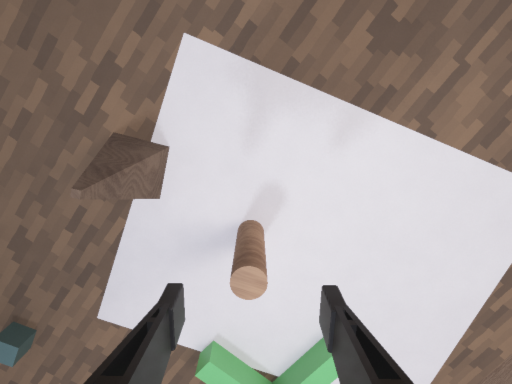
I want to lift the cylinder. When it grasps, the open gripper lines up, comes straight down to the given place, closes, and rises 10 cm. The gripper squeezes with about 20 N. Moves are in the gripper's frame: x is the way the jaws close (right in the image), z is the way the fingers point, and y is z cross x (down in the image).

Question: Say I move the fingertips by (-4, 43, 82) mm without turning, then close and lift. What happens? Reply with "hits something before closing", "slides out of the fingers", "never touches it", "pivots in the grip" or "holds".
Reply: slides out of the fingers

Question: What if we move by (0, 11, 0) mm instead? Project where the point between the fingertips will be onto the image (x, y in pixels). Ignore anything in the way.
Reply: (252, 323)

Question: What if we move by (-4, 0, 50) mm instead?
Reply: (246, 254)
